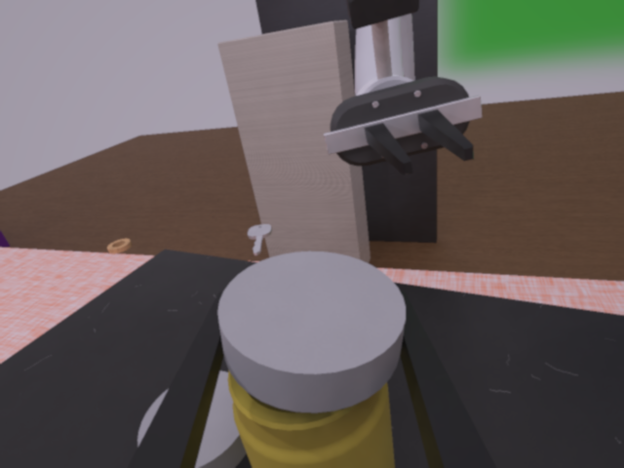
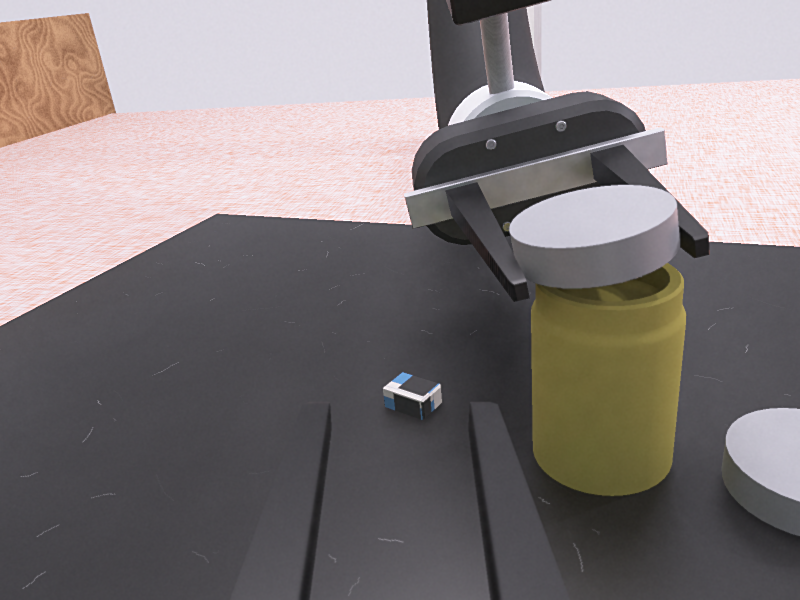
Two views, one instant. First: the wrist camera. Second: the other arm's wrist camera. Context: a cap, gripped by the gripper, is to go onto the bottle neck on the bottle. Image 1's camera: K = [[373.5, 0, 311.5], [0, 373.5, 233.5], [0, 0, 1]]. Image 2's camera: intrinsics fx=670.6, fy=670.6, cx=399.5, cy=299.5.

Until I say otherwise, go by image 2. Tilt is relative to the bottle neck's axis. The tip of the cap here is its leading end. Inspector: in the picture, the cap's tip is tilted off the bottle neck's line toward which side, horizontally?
Right
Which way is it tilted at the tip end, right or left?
right
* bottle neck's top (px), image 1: (302, 357)
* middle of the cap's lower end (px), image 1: (311, 335)
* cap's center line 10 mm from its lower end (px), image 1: (311, 311)
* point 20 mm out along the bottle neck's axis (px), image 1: (291, 310)
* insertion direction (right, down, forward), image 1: [0.15, 0.87, 0.46]
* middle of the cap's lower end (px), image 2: (595, 252)
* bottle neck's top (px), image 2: (607, 275)
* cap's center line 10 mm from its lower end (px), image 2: (591, 226)
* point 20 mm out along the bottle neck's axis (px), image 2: (609, 222)
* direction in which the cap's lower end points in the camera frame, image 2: [0.25, 0.88, 0.41]
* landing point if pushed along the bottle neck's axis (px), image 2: (594, 276)
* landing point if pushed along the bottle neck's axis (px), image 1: (316, 356)
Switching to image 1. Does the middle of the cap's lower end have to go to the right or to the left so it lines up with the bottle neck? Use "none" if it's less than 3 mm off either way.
left
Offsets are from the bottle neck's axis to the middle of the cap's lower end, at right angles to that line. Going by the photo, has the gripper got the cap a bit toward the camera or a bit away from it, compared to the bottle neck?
A bit toward the camera, 1.1 mm.
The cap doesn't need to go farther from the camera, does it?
Yes, it does.
